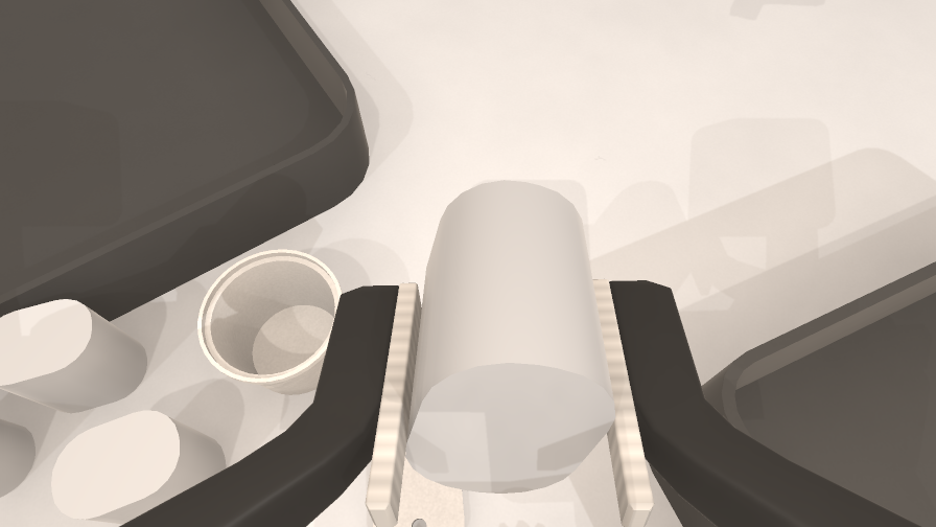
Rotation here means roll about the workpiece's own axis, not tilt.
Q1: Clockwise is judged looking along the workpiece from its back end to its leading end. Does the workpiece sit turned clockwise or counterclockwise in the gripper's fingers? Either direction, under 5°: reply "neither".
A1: clockwise
